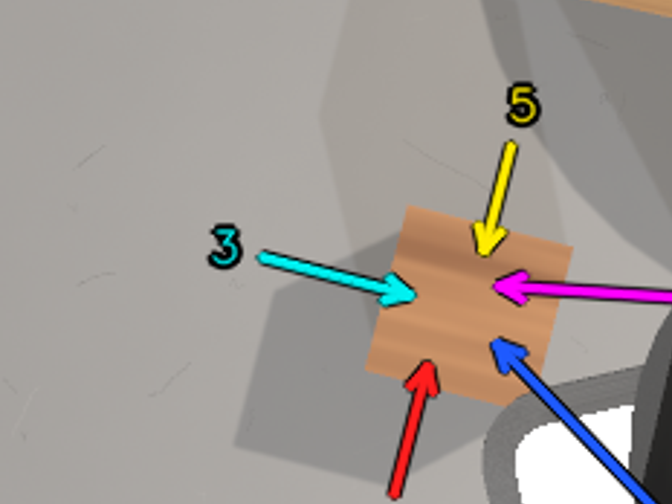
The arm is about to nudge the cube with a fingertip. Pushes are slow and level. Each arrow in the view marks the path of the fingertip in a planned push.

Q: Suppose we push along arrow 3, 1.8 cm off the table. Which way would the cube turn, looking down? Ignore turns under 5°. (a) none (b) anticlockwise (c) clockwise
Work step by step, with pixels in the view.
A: The push goes from (262, 257) to (409, 295).
In the view, it goes mostly right.
The center of mass is at (472, 312).
The push's line passes through the center of mass.
Pushing right, through the center of mass, slides it with almost no turn.
Answer: a
